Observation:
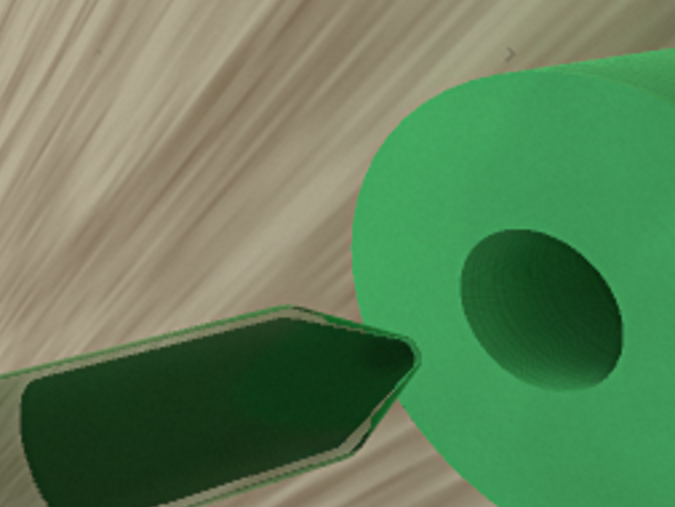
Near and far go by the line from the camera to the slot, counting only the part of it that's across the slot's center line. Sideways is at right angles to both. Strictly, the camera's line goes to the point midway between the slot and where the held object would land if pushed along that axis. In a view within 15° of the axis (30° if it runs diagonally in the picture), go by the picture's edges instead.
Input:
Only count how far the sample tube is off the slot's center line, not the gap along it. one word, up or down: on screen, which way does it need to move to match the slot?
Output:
up

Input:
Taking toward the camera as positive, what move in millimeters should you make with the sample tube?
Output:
11 mm
